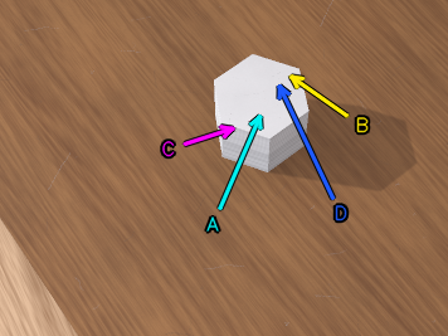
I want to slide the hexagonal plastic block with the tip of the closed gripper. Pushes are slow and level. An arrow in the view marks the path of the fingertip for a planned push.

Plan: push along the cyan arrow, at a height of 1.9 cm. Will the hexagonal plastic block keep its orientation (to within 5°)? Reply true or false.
true
